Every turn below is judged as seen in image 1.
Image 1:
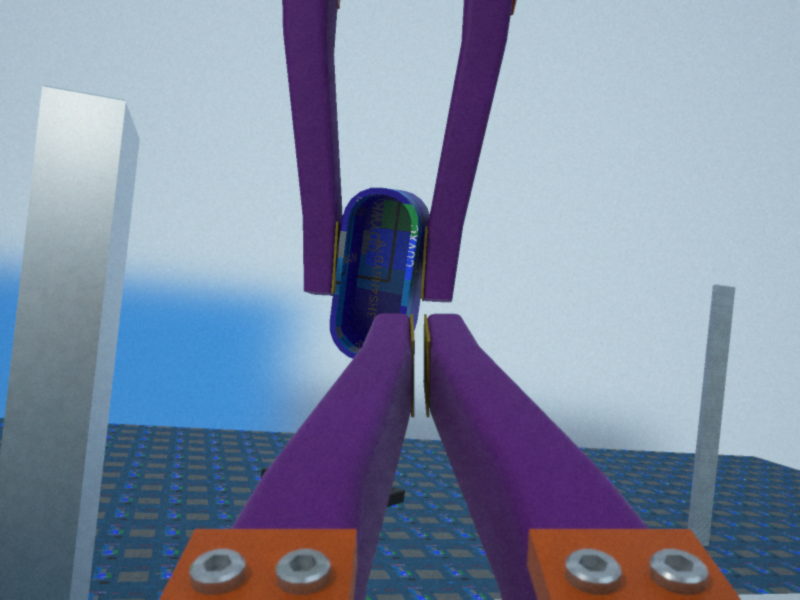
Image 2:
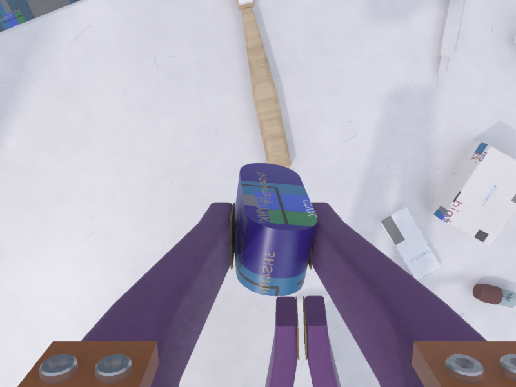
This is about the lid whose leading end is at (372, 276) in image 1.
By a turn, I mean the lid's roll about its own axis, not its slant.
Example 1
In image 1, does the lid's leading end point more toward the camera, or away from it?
toward

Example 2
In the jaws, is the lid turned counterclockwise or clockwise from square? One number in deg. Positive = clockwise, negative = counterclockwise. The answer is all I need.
5

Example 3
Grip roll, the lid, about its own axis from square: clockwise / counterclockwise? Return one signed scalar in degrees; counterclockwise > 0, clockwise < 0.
-5
